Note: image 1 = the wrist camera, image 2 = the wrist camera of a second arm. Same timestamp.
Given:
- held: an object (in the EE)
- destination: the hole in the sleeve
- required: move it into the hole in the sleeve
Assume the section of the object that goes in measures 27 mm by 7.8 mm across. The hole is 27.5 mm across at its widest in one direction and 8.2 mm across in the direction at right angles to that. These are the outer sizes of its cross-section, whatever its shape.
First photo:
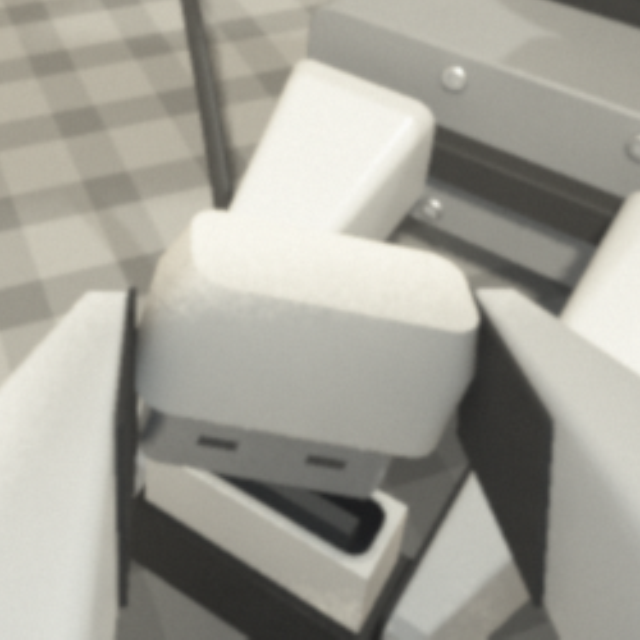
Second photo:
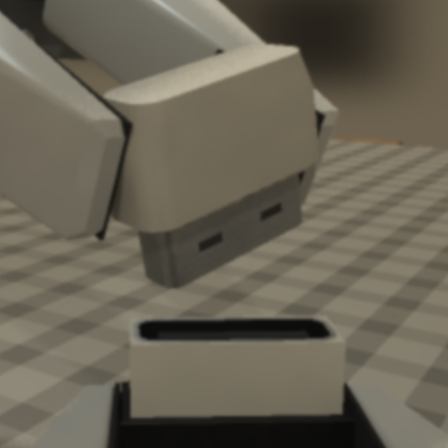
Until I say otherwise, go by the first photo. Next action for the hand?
Swing the object's back end 13 degrees left and 6 degrees towards the camera, pivoting on its leading end. Turn it 34 degrees clockwise, as seen from its back end. Shift the object 2.0 mm right and 5.0 mm away from the camera. Then push it straight in.
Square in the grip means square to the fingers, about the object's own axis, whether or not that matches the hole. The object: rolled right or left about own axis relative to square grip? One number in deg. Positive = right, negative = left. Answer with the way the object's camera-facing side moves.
1
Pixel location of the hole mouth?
[272, 475]
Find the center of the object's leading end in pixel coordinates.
[256, 451]
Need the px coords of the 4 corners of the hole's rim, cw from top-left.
[195, 397], [393, 509], [362, 565], [159, 442]
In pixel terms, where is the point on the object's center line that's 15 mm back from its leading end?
[297, 355]
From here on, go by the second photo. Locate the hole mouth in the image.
[233, 329]
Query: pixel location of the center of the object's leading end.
[227, 247]
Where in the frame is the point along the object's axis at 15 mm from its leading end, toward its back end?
[215, 153]
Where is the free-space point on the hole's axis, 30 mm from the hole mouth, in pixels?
[237, 122]
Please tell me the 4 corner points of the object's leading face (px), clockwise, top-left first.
[139, 275], [272, 209], [308, 221], [173, 293]
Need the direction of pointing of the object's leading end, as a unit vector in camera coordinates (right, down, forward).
[0.15, 0.91, 0.38]
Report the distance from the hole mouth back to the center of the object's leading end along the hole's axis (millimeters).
10.8
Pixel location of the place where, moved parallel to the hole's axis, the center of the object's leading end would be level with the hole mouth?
[225, 316]
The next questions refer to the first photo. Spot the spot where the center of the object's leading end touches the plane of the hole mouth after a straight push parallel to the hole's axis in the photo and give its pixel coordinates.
[252, 510]
